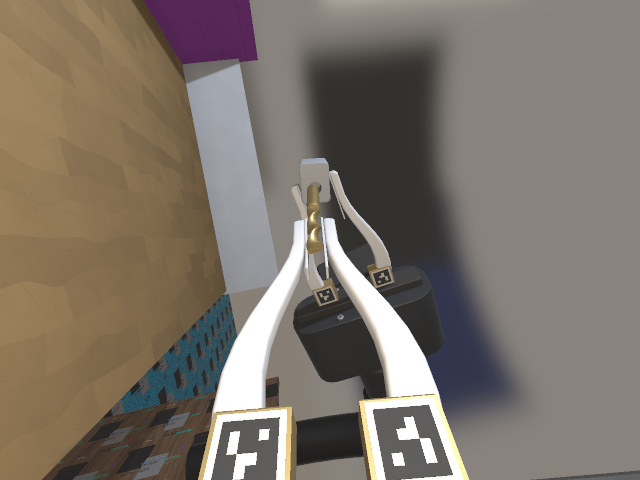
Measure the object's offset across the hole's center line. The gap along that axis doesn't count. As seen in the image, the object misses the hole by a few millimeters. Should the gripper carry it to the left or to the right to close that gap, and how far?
To the right, 1.7 mm

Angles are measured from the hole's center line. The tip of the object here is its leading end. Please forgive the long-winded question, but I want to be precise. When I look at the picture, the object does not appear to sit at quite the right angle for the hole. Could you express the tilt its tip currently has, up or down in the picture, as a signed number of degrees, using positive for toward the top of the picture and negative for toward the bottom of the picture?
+7°
